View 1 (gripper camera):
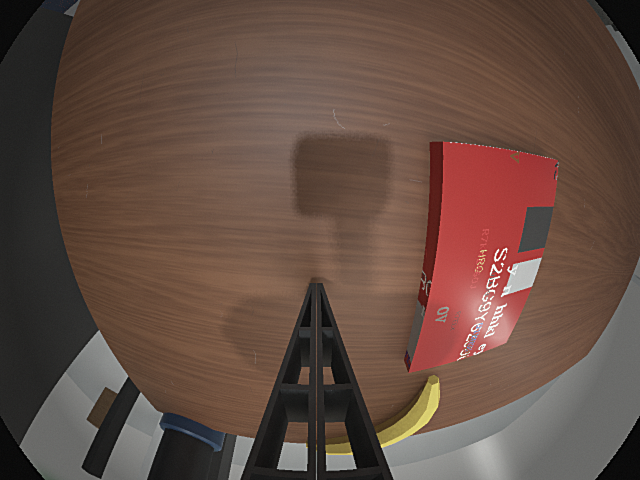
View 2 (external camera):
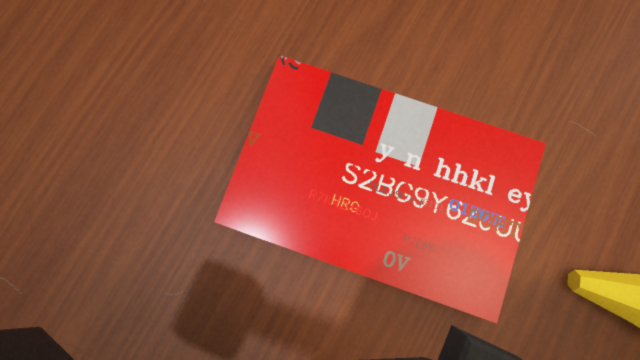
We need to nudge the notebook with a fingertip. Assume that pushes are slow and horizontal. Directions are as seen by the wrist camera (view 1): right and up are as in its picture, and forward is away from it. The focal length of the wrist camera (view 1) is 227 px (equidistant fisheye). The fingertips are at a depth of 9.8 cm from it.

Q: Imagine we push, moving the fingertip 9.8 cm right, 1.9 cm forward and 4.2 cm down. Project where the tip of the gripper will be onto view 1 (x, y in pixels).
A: (467, 343)

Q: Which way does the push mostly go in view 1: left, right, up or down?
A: right

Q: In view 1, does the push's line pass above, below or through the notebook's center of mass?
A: Below it

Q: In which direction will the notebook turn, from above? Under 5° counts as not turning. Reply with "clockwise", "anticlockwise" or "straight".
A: anticlockwise
